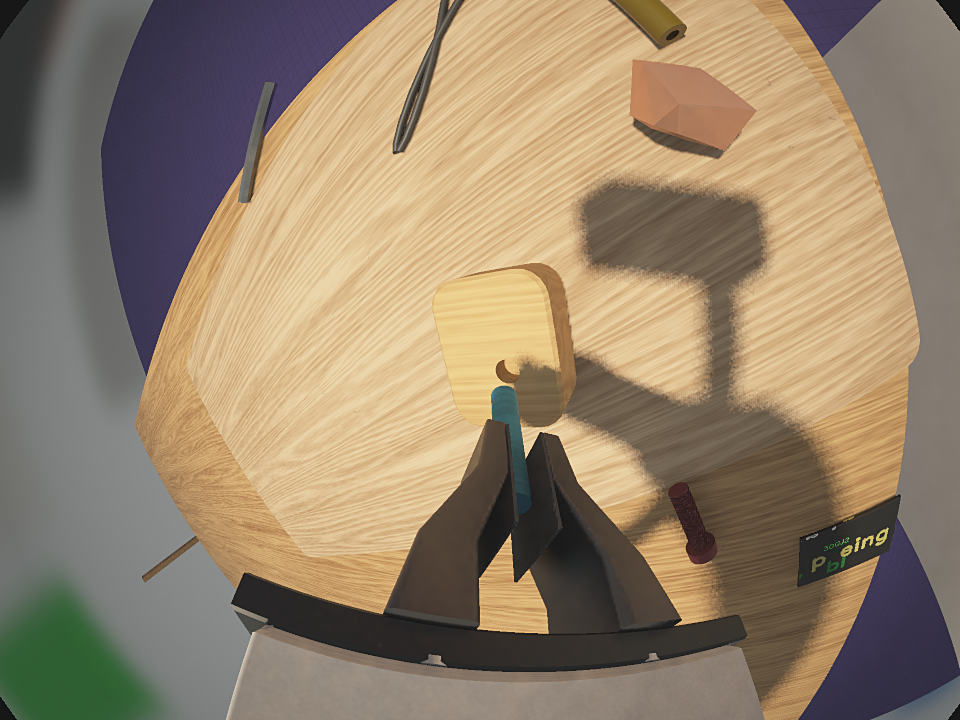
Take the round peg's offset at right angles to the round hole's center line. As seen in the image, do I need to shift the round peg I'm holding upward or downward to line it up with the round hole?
upward
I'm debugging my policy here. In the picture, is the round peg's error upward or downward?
Downward
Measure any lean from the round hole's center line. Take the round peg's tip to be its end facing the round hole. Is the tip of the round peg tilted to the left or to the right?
The tip is tilted to the left.
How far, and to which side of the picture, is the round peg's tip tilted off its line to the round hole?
24° to the left
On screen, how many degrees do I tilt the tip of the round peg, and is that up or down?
7°, down
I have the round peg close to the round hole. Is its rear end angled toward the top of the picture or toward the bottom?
Bottom
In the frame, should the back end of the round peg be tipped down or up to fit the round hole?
up
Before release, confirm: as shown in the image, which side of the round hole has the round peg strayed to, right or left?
Right
